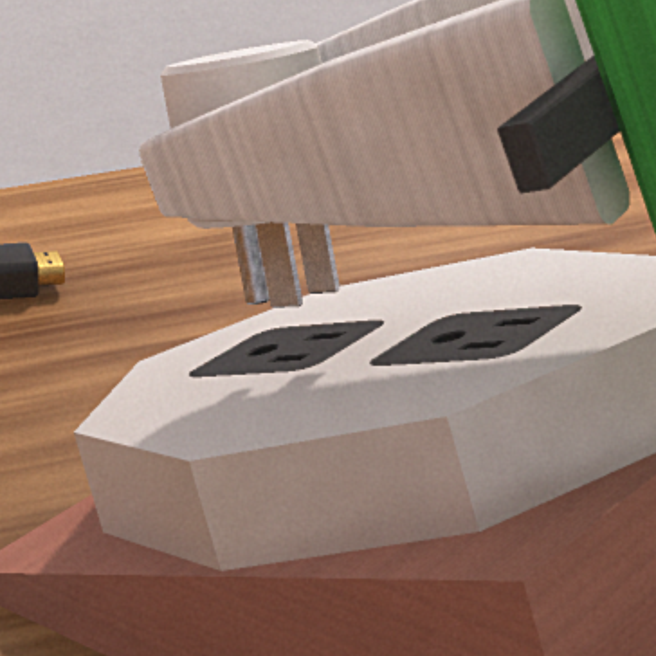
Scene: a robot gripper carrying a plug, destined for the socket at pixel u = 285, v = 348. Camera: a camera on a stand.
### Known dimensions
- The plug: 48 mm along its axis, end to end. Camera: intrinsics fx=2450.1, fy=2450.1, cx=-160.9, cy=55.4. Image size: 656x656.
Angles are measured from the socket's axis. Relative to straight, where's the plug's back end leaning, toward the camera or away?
It's leaning away from the camera.
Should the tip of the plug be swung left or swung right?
It should be swung right.
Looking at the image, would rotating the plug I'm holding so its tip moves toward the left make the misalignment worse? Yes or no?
Yes
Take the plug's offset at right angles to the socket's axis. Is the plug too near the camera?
Yes
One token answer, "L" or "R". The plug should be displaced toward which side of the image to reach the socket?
L
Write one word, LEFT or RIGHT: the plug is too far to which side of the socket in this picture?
RIGHT
